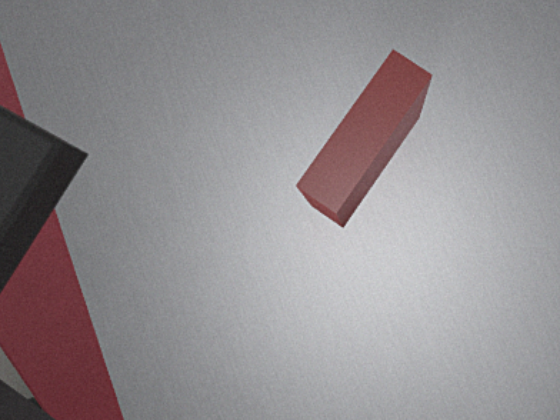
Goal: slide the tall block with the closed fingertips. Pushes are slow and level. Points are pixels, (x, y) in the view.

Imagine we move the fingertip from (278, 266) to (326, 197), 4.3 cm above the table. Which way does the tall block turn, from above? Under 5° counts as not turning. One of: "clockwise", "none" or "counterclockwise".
none
